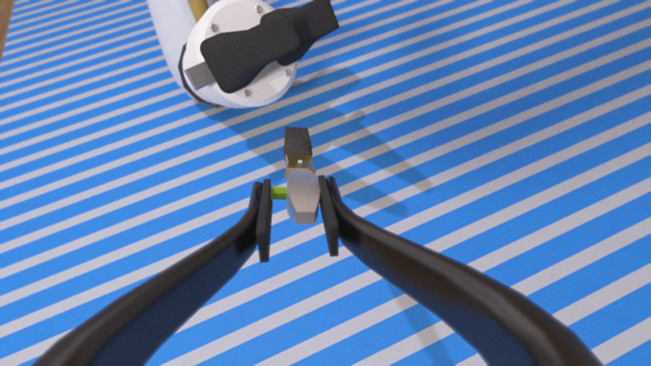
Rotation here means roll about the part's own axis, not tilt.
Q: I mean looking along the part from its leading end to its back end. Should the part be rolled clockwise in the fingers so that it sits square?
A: Yes
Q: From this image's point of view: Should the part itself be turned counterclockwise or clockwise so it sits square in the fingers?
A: Counterclockwise
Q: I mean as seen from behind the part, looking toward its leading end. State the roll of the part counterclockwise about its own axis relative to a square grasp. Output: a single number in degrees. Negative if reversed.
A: -6
